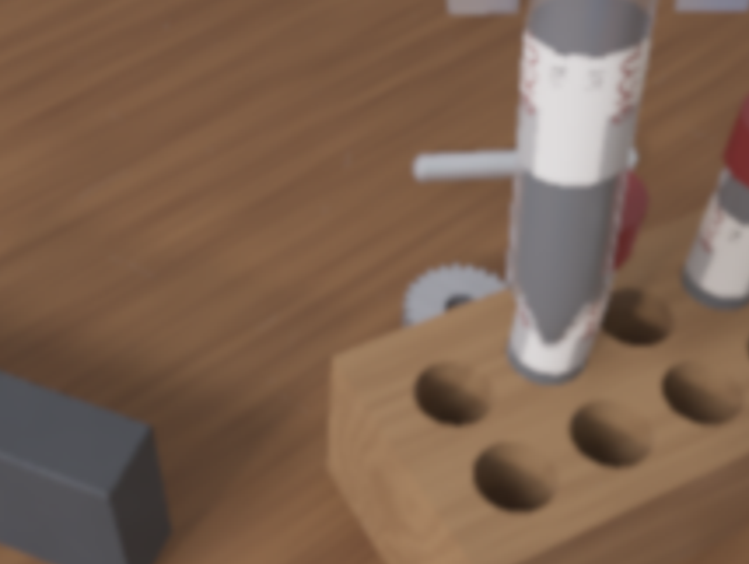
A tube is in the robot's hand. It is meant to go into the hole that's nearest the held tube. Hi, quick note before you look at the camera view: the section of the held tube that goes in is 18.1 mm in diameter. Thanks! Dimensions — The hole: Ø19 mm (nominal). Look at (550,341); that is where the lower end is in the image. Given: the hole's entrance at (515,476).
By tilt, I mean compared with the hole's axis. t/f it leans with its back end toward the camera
false
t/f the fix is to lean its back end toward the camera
true
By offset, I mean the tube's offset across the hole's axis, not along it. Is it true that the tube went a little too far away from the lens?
Yes
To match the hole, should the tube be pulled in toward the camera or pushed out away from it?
Pulled in
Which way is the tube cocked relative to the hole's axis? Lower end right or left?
Right
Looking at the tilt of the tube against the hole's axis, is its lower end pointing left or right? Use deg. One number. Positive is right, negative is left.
7
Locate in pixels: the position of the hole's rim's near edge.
(504,511)
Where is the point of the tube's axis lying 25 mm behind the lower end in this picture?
(562,242)
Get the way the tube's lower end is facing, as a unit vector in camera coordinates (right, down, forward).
[0.09, 0.63, 0.77]
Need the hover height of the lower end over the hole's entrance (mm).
36
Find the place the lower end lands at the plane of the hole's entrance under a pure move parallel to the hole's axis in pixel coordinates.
(519,446)
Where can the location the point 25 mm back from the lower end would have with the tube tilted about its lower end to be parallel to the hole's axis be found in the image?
(576,250)
